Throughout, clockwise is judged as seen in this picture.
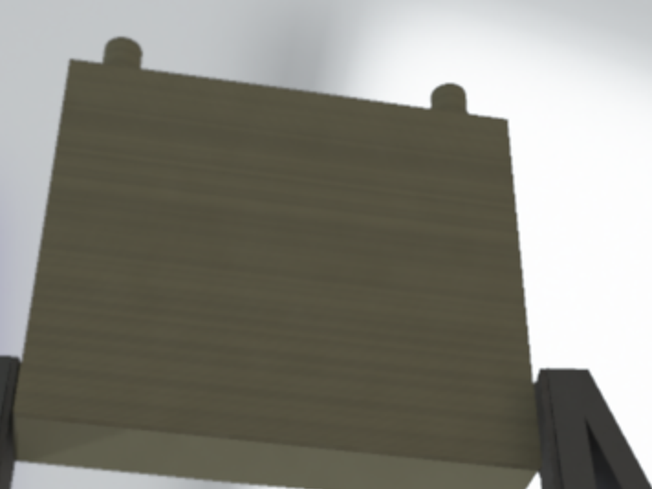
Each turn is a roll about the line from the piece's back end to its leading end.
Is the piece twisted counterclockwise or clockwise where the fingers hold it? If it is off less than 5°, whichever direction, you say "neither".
clockwise

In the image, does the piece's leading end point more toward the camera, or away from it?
away
